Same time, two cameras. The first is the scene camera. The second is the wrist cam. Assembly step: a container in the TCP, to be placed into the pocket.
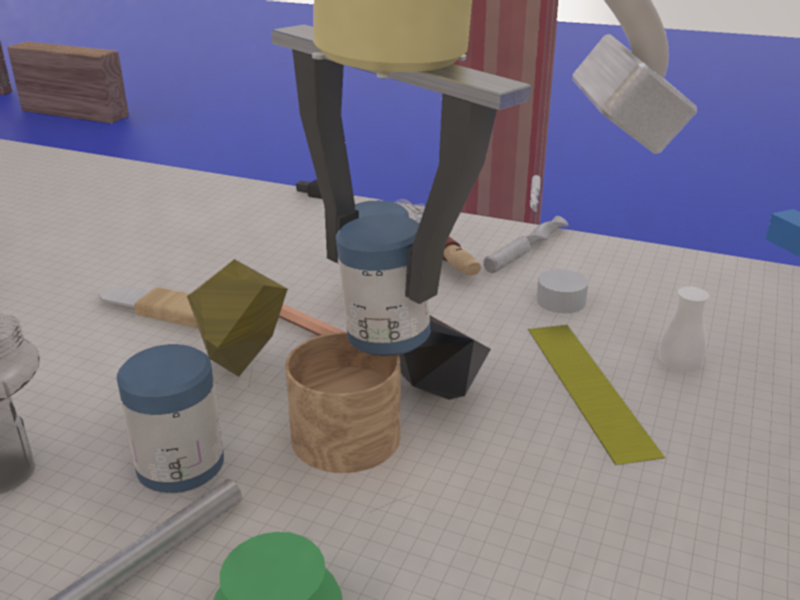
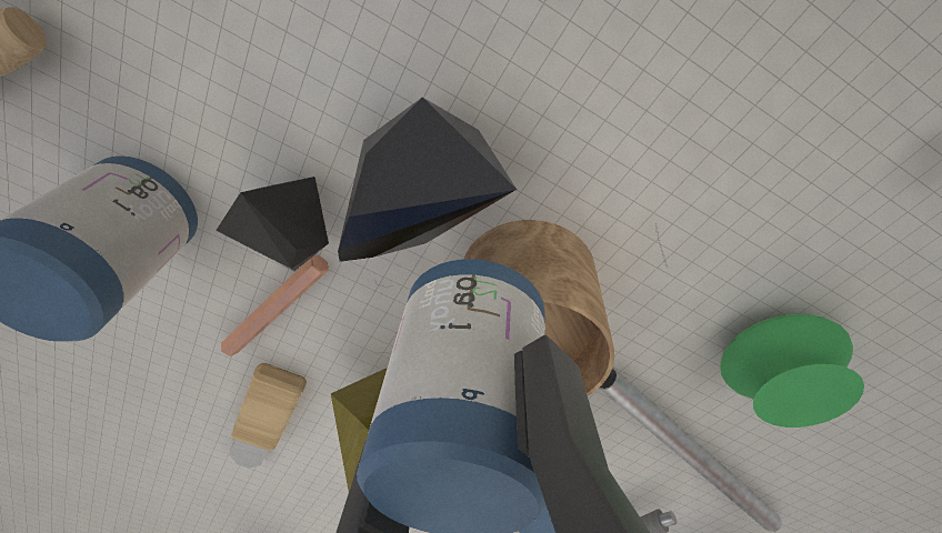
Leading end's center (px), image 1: (389, 336)
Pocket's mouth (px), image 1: (342, 361)
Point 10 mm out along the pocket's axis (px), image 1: (341, 342)
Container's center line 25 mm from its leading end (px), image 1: (384, 288)
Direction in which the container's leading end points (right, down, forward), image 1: [0.07, 0.88, 0.46]
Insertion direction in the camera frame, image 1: [0.00, 0.87, 0.49]
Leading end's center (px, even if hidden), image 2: (476, 306)
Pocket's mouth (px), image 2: (530, 360)
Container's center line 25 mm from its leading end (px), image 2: (466, 379)
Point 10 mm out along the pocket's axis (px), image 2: (531, 385)
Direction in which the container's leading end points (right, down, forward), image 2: [0.10, -0.63, 0.77]
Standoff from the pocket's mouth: 1.4 mm
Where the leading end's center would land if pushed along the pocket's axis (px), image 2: (476, 303)
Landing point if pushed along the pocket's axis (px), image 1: (389, 338)
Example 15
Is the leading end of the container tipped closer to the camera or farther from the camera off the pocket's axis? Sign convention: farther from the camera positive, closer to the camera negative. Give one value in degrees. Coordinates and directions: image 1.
-1
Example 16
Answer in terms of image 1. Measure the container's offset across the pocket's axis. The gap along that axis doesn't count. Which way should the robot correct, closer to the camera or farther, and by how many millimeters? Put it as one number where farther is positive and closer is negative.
-18.2 mm
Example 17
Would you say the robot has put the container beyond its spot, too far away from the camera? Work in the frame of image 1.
Yes
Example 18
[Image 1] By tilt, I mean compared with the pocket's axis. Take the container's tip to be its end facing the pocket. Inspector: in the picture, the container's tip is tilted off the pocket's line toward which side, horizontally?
Right
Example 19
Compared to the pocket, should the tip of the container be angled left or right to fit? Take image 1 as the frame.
Left.
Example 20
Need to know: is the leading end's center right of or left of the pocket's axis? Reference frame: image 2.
Left
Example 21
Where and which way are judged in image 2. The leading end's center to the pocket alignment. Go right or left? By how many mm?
16.4 mm right
